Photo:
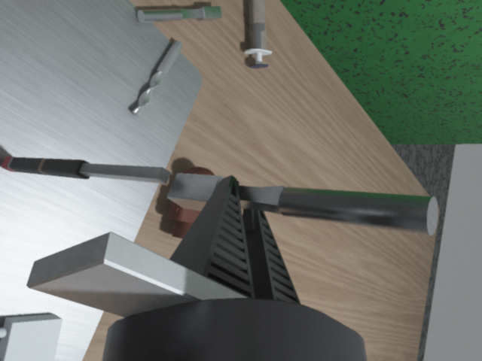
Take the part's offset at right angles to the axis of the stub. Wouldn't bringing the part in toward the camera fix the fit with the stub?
Yes
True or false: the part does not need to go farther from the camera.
True
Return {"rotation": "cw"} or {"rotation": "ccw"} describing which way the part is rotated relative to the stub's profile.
{"rotation": "cw"}
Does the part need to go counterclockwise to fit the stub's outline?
Yes
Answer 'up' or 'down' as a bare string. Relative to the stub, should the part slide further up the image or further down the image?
up
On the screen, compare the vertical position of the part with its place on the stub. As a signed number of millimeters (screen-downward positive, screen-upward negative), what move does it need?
-5 mm
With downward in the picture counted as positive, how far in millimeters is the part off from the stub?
+5 mm
